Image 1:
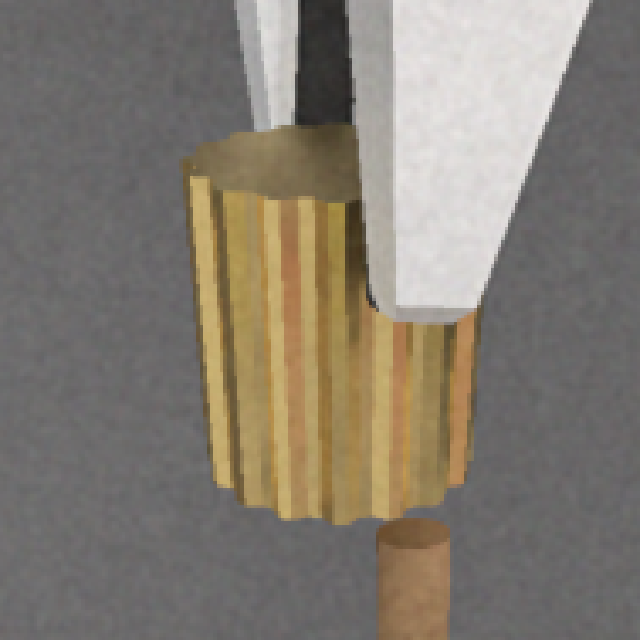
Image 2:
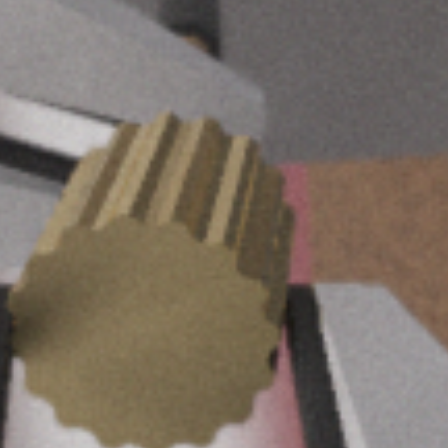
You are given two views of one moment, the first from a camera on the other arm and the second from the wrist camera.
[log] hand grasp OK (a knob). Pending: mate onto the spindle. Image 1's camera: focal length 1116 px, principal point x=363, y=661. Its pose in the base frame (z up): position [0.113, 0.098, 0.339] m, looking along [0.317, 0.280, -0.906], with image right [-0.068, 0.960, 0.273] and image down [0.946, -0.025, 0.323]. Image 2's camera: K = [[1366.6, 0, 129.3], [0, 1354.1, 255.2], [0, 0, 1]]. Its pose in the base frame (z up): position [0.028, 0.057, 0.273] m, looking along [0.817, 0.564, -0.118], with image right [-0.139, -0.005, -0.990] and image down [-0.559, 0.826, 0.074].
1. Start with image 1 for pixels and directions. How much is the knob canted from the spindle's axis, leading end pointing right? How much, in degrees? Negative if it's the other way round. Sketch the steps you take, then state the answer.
Leading end at x=340, y=457
20 mm back along its center line: x=337, y=185
If it were straight, that would be at x=330, y=178
The difference has a component of 7.7 px right
At about 14.86 px/mm, that's 7.7 / 14.86 = 0.5 mm
Its rear end leans asin(0.5 / 20) = 1° that way, so its leading end points left
So: -1
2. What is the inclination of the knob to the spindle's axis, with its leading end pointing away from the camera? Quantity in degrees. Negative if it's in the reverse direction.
6
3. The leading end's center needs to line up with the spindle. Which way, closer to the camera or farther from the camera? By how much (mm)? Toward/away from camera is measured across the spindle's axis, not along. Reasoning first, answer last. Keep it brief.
Image 1: leading end at x=340, y=457, spindle at x=413, y=533
Image 2: leading end at x=179, y=221, spindle at x=179, y=247
Let g be the gap along the axis, d the offset away from image 1's camera, and s the offset to the right in image 1
s ≈ -5.7 mm
In image 1 it looks 5.9 mm out along the axis: 0.91 g + 0.42 d + 0.01 s = 5.9
In image 2 it looks 0.0 mm across the axis (right is positive): 0.97 d - 0.26 s = 0.0
Solving: g = 7.3 mm, d = -1.5 mm
So: farther, 1.5 mm
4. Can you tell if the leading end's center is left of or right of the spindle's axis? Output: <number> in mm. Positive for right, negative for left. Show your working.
Leading end at x=340, y=457, spindle at x=413, y=533
Gap along the axis ≈ 7.2 mm
Pushed straight on, it lands at x=343, y=542
Its miss has a component of 70.7 px left
Scale that way ≈ 12.3 px/mm
Offset = 70.7 / 12.3 = 5.7 mm
So: -5.7
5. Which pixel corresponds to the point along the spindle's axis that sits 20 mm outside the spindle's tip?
x=414, y=280
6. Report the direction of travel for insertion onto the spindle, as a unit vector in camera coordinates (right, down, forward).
[0.02, 0.86, 0.52]
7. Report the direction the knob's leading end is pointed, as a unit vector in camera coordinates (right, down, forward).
[0.00, 0.79, 0.61]
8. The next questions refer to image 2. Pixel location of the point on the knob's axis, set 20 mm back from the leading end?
x=144, y=330
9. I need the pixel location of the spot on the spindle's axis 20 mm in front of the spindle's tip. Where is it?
x=175, y=353
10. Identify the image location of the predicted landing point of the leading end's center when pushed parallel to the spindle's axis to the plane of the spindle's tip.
x=180, y=189
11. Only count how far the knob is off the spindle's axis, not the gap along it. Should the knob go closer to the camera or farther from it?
Farther
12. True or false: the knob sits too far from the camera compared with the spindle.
False
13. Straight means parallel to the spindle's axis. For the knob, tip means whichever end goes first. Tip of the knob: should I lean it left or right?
Left.
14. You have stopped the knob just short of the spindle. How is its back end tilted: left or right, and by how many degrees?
Left, 7°
